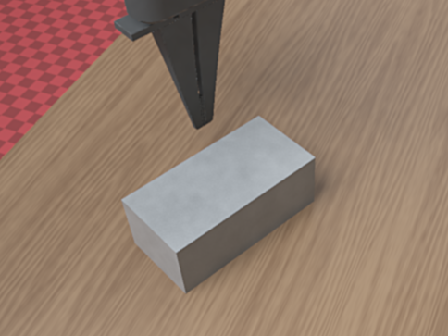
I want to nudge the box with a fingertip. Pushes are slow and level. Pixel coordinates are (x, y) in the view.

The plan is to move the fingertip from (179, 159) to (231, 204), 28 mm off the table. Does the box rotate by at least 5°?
No
